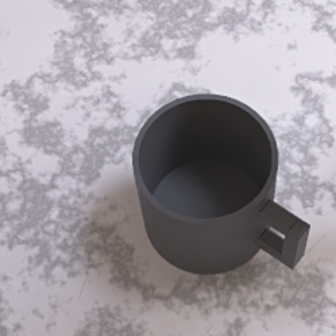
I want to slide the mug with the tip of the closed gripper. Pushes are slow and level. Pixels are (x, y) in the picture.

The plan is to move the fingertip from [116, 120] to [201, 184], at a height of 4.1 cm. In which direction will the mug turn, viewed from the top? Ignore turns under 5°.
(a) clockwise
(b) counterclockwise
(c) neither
c
